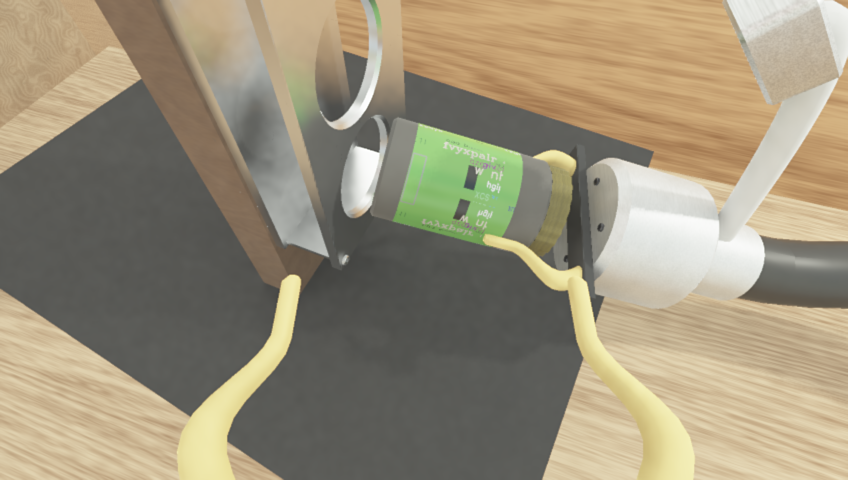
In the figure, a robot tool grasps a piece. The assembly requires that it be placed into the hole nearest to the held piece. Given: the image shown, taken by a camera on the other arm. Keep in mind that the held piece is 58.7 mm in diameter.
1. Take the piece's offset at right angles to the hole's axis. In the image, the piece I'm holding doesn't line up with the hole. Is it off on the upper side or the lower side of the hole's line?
upper
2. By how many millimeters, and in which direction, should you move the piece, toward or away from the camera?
16.3 mm away from the camera
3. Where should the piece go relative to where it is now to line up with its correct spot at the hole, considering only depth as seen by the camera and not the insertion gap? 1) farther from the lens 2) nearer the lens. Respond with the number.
1
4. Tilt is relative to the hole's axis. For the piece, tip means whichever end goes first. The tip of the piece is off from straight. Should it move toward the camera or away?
away
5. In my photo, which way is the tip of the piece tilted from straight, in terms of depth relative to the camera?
Toward the camera
